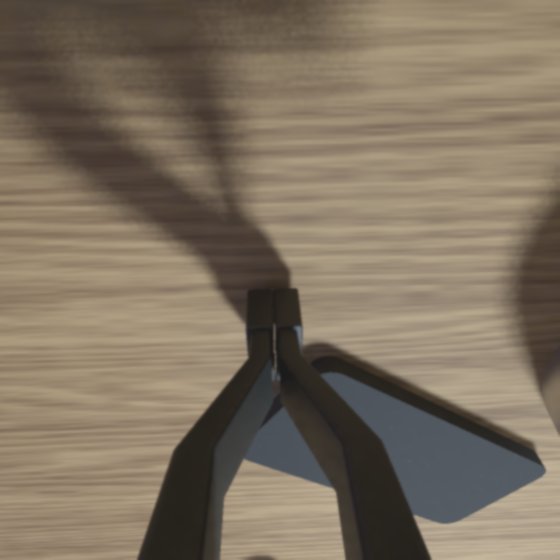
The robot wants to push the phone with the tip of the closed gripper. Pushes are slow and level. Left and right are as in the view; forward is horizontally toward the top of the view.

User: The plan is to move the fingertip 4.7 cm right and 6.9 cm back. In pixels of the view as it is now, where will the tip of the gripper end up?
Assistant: [375, 426]

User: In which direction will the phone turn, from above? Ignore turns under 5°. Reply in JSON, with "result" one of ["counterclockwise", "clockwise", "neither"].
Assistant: {"result": "neither"}

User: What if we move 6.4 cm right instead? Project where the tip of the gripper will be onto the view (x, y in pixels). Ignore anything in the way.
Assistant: [447, 311]

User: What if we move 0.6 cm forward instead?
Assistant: [273, 303]
